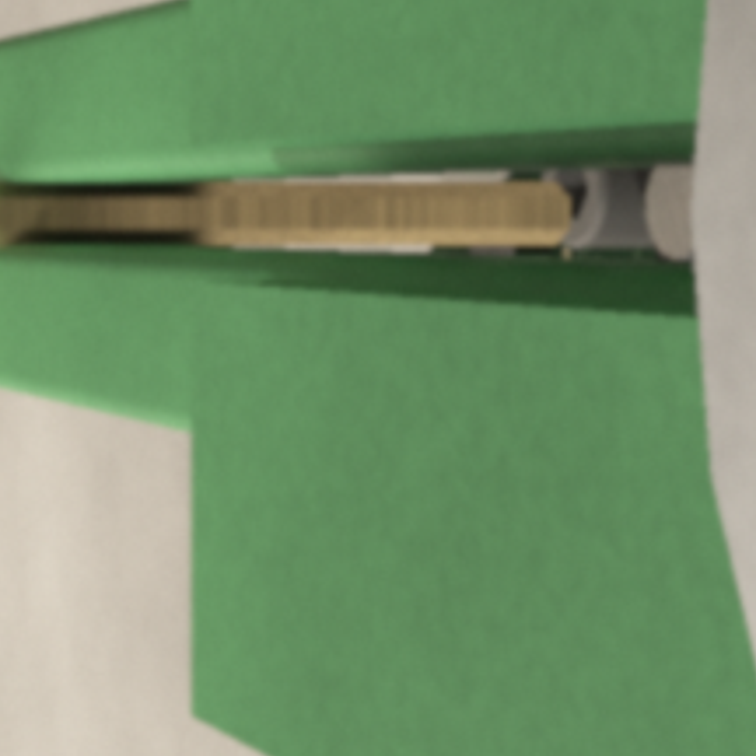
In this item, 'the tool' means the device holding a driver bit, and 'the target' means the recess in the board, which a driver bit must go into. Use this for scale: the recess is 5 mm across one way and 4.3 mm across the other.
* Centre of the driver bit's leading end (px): [559, 213]
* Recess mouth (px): [570, 188]
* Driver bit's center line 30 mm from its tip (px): [142, 213]
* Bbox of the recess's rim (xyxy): [552, 157, 587, 219]
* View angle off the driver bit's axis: 60 degrees
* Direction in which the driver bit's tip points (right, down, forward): [0.98, 0.00, 0.20]

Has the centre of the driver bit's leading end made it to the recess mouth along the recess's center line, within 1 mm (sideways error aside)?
No
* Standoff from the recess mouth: 0.4 cm
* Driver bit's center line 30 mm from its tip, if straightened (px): [142, 213]
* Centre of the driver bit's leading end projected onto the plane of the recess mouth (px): [618, 213]

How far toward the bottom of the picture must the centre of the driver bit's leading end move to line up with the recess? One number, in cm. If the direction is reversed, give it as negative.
-0.2

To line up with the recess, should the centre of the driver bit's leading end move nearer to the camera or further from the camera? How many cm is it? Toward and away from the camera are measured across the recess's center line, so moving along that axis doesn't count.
Further, 0.6 cm

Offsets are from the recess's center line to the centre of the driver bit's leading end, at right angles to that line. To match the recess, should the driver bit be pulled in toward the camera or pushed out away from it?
Pushed out
